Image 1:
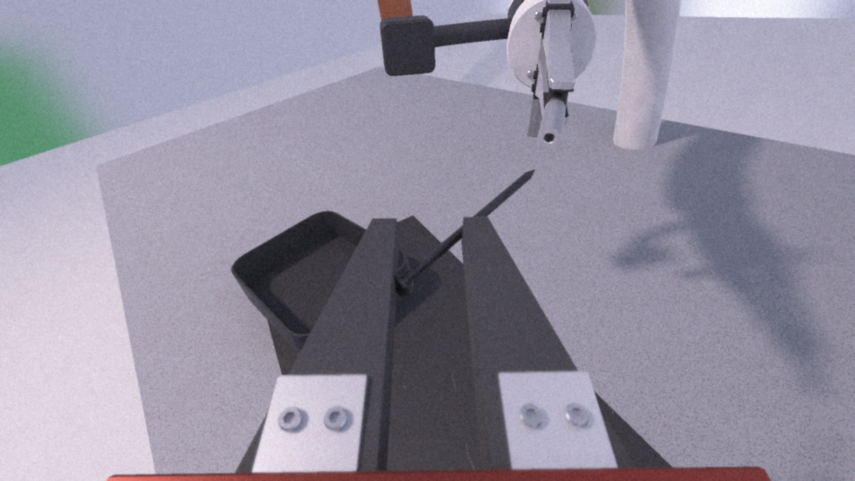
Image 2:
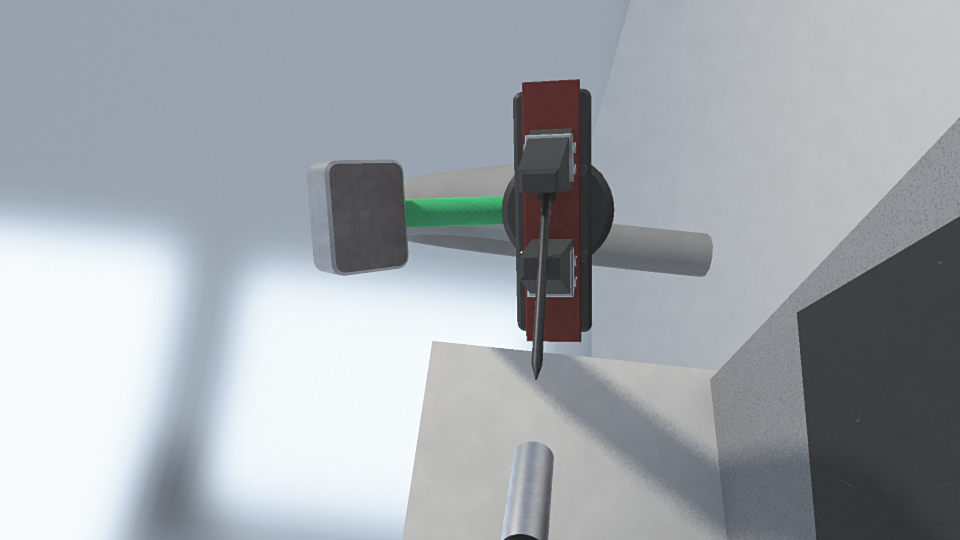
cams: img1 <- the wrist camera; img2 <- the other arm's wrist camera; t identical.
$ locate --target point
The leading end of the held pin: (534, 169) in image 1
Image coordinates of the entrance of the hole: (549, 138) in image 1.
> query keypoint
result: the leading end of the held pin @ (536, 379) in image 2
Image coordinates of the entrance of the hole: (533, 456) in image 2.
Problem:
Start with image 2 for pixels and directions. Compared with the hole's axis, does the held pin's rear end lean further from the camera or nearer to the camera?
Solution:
Nearer

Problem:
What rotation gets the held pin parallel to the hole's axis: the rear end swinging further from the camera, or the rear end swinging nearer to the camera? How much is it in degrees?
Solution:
Further, 24°

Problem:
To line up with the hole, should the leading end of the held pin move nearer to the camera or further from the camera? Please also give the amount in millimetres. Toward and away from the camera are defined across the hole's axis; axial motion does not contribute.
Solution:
Further, 2.5 mm

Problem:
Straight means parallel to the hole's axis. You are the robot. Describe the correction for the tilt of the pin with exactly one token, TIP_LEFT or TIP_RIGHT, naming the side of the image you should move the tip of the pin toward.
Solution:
TIP_LEFT

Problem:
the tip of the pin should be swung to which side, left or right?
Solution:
left

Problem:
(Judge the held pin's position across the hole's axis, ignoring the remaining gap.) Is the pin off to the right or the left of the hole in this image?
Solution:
The left
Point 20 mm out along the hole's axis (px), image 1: (543, 167)
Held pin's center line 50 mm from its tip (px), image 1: (441, 249)
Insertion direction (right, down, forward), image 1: [0.32, -0.69, 0.65]
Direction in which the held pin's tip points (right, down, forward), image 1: [0.67, -0.55, 0.50]
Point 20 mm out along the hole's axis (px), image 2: (540, 399)
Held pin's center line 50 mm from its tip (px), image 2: (544, 233)
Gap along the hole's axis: 24.3 mm
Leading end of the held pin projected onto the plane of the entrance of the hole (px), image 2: (527, 447)
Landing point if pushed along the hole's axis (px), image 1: (542, 134)
